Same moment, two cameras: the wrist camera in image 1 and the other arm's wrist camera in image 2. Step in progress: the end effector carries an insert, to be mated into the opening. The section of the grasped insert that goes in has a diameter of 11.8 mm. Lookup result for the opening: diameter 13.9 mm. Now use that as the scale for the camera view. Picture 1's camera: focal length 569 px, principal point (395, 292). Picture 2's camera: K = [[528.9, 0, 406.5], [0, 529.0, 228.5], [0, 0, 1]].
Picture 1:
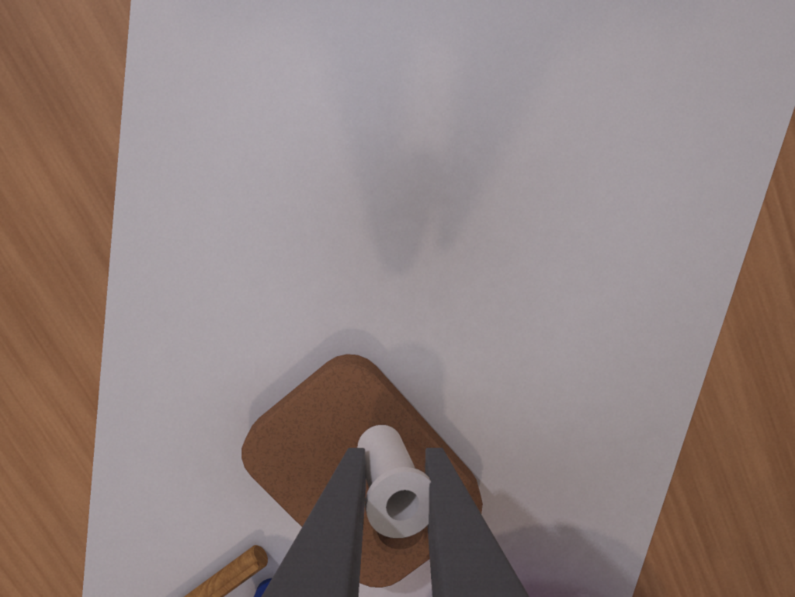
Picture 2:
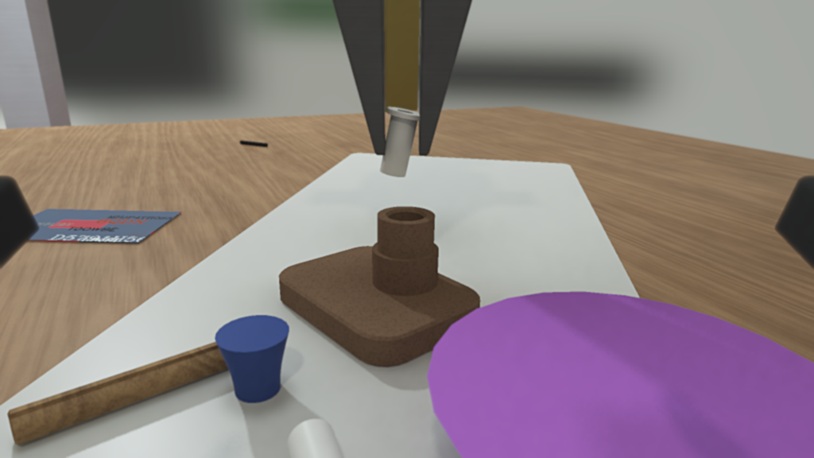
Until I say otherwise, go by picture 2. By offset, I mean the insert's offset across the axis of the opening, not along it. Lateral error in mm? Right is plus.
-6 mm
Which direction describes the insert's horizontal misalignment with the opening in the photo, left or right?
Left
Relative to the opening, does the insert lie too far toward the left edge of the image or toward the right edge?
It lies too far toward the left edge.
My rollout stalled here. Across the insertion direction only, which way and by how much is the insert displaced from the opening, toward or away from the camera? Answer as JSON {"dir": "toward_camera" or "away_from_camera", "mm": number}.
{"dir": "away_from_camera", "mm": 32}
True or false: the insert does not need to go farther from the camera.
True
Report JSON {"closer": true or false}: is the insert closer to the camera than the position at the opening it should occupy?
{"closer": false}
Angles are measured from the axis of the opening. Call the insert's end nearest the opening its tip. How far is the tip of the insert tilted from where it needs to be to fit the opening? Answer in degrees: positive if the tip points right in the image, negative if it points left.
-11.3°
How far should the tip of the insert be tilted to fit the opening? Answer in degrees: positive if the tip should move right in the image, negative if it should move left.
+11.3°
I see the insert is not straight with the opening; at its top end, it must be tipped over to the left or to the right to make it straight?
It must be tipped to the left.
